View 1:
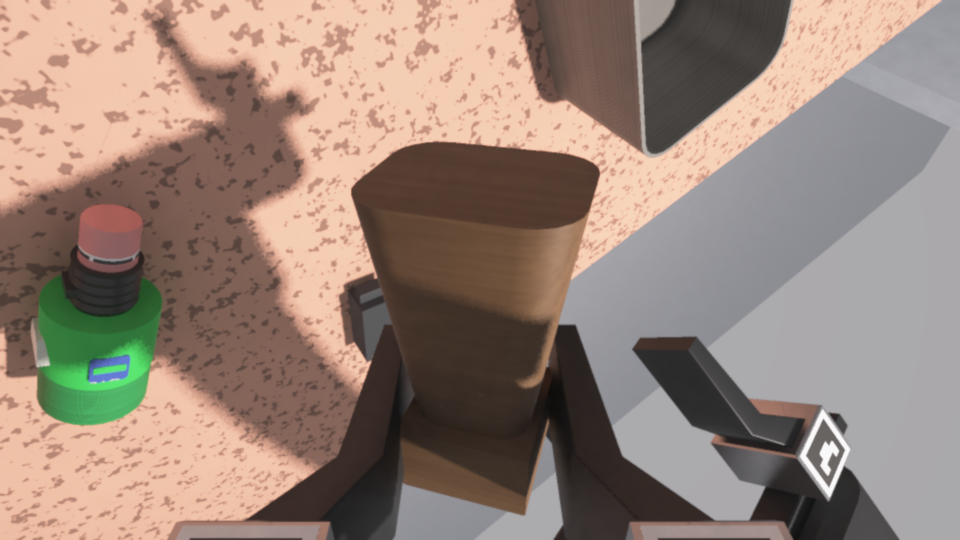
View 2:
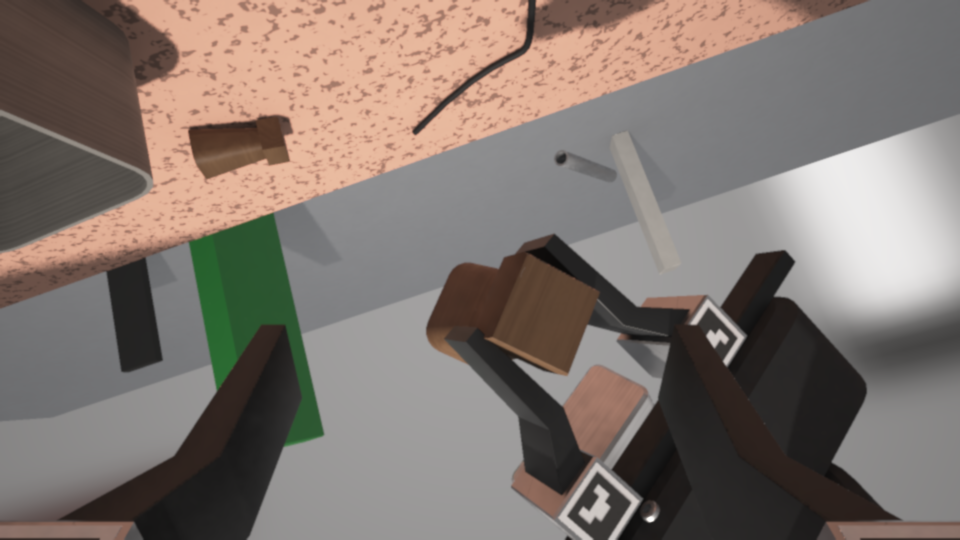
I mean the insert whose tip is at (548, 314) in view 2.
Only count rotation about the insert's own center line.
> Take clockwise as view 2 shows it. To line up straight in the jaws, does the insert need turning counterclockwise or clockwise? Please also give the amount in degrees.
Clockwise, 16.6°

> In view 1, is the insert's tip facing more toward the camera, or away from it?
Away

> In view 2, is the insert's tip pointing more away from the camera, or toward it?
Toward
